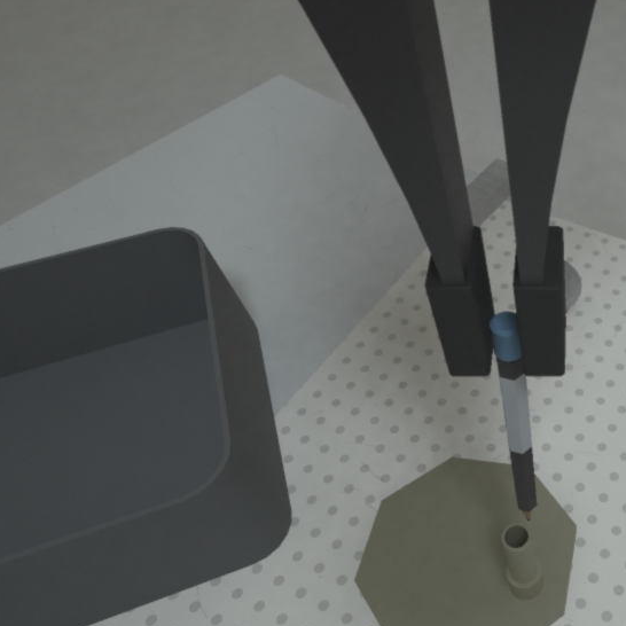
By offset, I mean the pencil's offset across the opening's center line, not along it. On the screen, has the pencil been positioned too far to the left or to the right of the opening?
It has been positioned too far to the right.
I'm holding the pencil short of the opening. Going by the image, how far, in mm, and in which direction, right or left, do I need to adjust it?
6.0 mm, left
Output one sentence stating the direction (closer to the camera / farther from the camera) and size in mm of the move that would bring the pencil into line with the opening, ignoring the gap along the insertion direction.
Move it 4.9 mm closer to the camera.
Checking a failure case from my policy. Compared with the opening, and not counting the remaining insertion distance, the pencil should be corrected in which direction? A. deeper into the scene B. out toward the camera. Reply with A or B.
B
